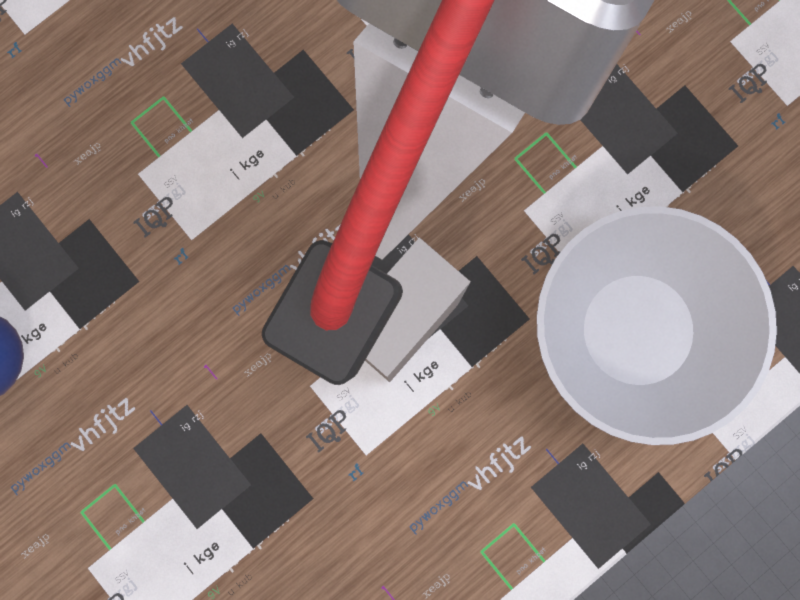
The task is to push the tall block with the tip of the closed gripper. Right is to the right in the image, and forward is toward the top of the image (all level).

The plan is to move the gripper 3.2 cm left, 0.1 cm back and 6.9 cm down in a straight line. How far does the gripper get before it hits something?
All the way
